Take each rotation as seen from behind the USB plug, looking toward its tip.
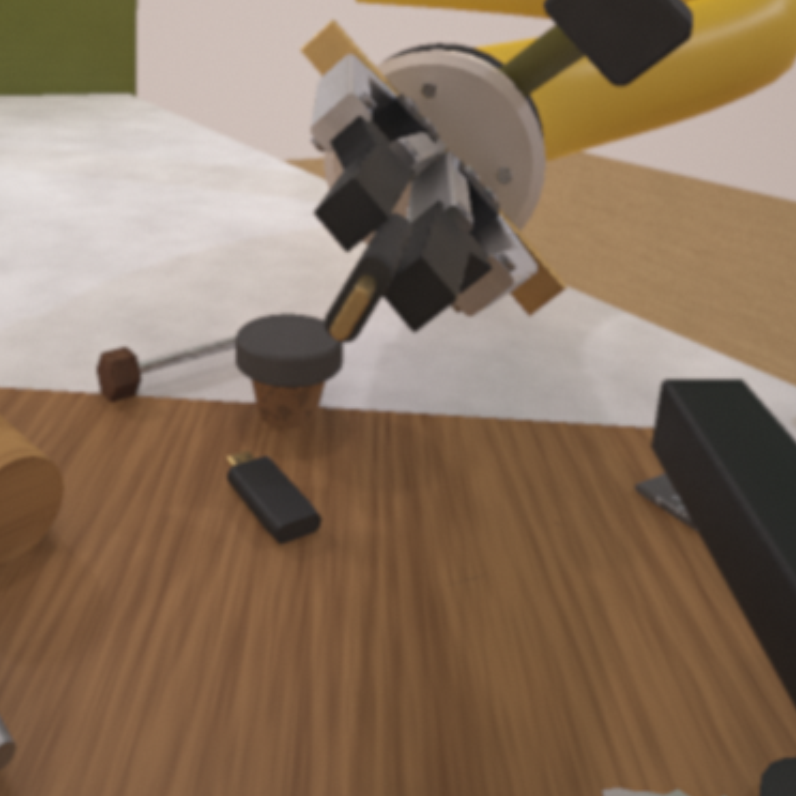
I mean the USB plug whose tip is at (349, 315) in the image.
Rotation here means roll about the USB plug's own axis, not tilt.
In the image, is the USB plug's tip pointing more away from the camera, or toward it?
Toward
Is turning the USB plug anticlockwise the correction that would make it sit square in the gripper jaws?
Yes
